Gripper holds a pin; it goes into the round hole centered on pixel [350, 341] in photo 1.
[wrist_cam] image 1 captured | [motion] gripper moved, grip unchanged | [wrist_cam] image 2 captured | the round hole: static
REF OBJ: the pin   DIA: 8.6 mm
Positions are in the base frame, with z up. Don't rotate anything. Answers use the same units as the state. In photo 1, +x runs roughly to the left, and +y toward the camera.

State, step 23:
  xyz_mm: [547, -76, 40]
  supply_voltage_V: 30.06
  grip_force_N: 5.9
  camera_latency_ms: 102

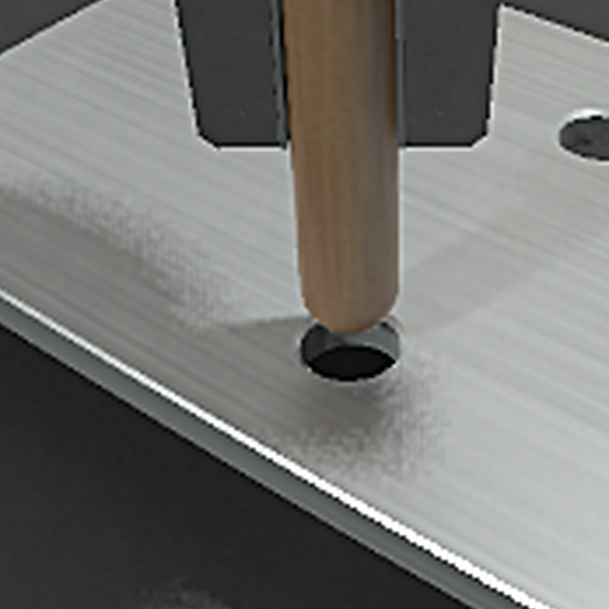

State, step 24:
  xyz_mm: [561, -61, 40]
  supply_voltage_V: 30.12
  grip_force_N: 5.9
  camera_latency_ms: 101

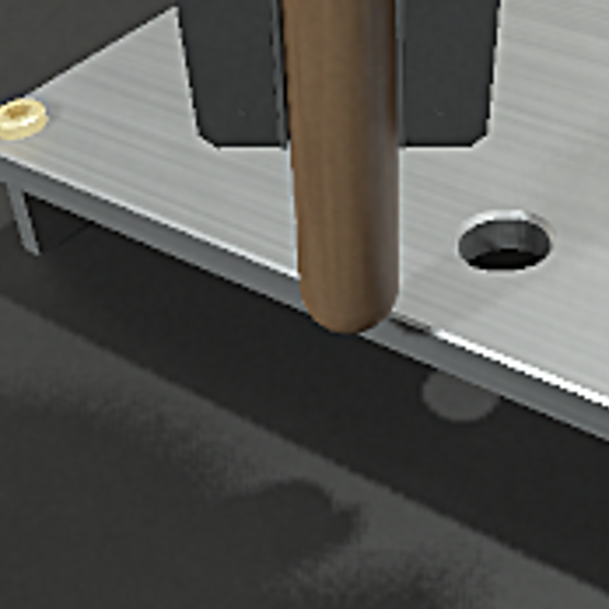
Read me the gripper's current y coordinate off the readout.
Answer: -61 mm

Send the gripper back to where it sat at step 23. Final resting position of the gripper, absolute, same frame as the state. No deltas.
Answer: [547, -76, 40]
